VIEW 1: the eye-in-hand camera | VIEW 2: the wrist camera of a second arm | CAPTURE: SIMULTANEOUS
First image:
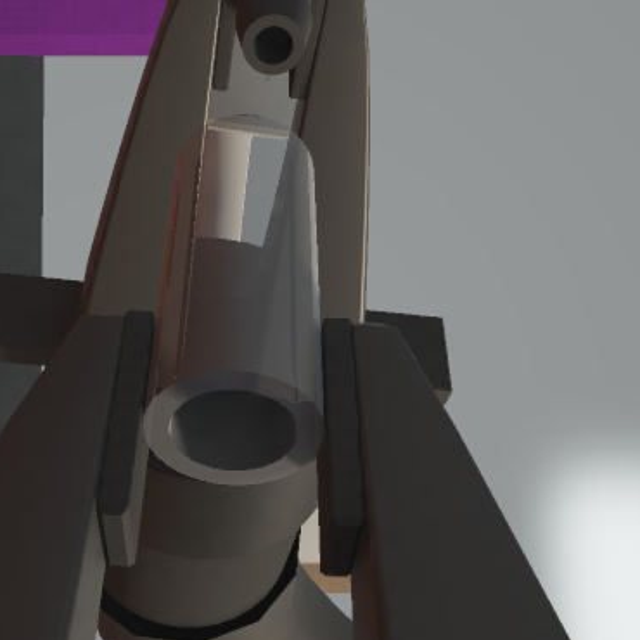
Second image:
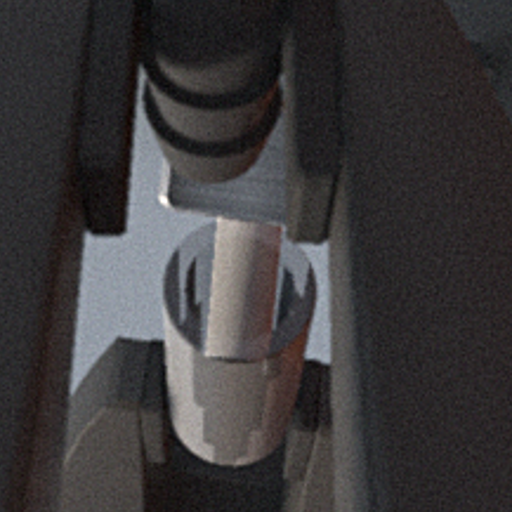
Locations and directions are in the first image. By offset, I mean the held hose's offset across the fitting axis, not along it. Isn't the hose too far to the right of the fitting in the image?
No
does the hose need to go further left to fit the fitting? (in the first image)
no
